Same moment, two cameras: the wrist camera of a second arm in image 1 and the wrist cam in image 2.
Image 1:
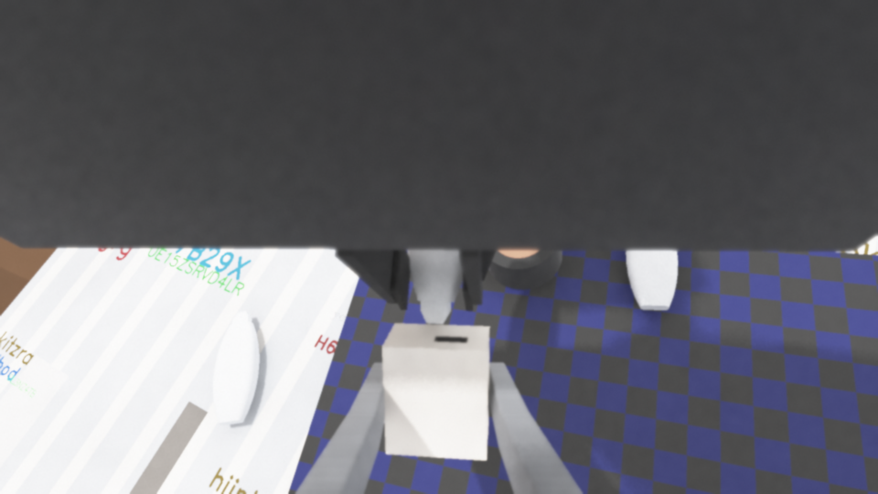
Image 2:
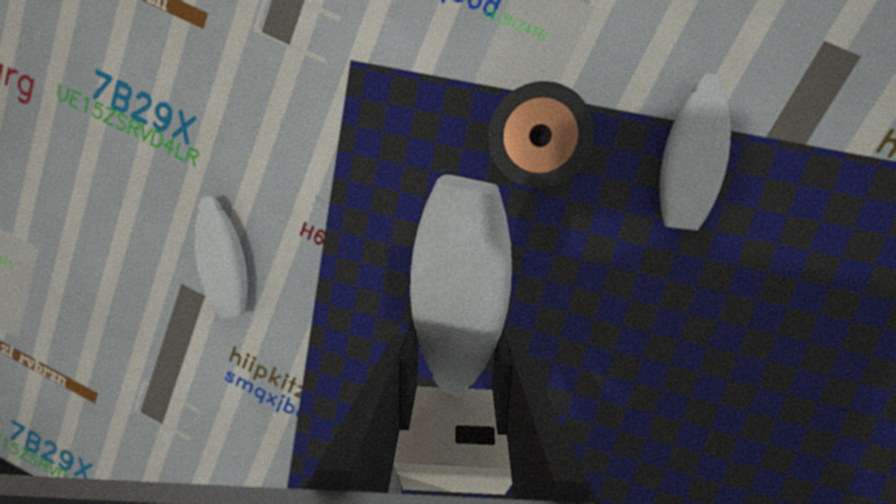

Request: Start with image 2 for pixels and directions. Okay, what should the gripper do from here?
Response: Swing the held piece's rear end 20.8 degrees to the near side, pivoting on its tip. Turn it 22.3 degrees counterclockwise, as seen from its rear end. Move the held piece 6.0 mm right and 7.8 mm to the near side. Then guide it straight in.
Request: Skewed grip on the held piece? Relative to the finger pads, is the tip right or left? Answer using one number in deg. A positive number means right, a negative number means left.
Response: -1.8
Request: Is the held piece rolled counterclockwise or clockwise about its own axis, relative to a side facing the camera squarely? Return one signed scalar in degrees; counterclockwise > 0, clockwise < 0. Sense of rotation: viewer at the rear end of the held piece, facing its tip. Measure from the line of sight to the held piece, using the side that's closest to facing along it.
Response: -20.2
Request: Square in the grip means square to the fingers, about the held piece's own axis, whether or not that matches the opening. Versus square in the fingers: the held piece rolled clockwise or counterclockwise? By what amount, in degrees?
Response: 21.7 degrees clockwise
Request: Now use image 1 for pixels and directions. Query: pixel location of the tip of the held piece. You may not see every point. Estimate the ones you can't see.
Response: [434, 323]
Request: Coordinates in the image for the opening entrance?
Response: [451, 339]
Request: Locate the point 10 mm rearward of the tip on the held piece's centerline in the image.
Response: [436, 284]
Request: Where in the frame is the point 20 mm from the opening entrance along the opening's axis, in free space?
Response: [450, 259]
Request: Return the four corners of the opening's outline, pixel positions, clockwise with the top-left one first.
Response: [436, 336], [467, 337], [466, 342], [434, 341]
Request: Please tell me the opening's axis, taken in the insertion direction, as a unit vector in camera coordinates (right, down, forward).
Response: [0.01, 0.97, 0.22]
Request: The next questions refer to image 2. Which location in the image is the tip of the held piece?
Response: [451, 391]
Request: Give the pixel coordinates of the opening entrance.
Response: [475, 434]
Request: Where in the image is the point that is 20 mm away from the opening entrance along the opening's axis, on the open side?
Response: [483, 401]
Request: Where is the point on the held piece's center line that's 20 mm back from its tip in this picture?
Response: [457, 318]
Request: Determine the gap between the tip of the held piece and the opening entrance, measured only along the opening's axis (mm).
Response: 0.7
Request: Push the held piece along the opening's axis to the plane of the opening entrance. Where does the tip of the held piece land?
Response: [451, 392]
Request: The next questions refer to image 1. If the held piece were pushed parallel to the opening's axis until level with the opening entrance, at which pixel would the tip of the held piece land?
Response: [434, 325]
